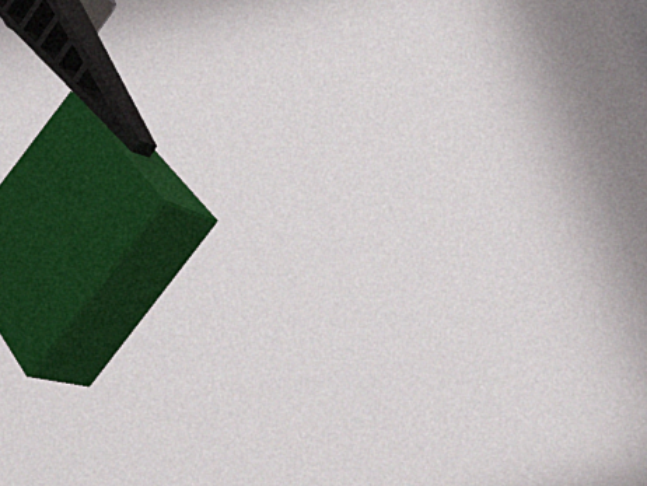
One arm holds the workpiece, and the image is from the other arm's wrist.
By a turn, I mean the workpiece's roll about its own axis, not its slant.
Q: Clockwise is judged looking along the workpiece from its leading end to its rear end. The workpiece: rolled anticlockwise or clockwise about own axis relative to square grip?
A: clockwise
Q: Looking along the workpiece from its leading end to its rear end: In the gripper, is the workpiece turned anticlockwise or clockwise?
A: clockwise
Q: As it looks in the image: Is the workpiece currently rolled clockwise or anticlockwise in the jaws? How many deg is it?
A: 3 degrees clockwise
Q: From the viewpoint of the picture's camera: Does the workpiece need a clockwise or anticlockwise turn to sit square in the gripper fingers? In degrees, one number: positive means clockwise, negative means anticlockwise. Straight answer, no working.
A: -3
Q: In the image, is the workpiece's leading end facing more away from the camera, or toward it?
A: toward
